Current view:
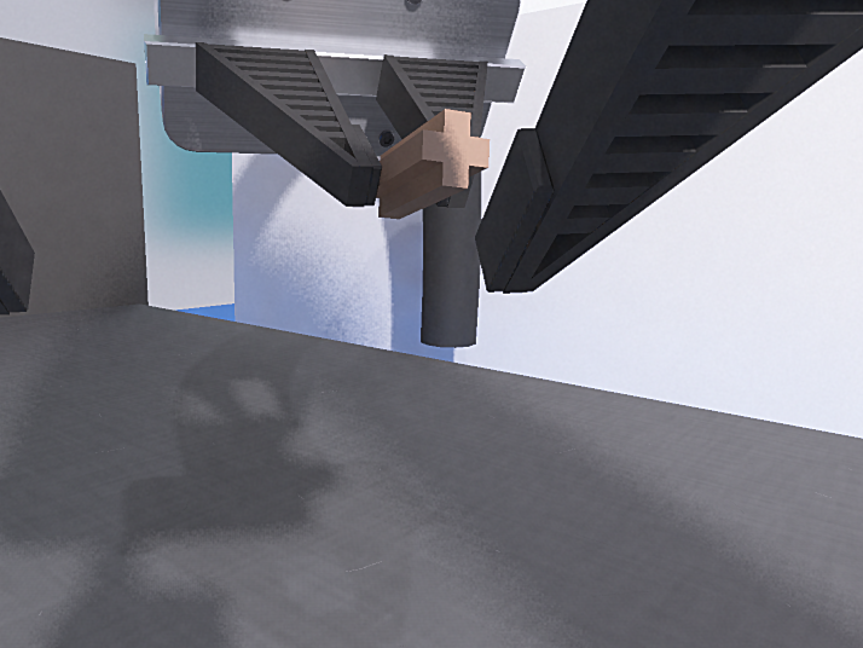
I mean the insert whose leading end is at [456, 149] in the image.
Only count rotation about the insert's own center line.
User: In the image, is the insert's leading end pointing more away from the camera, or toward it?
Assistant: Toward
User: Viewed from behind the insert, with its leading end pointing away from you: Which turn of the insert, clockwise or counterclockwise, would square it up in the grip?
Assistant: Clockwise
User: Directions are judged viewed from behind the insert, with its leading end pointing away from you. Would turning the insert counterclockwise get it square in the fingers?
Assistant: No
